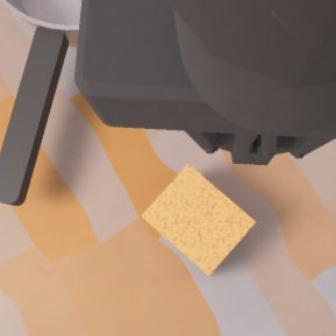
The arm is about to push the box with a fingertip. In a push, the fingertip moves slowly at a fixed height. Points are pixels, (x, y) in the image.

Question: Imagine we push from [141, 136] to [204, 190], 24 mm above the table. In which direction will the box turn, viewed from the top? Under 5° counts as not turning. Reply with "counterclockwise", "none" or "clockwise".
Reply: clockwise
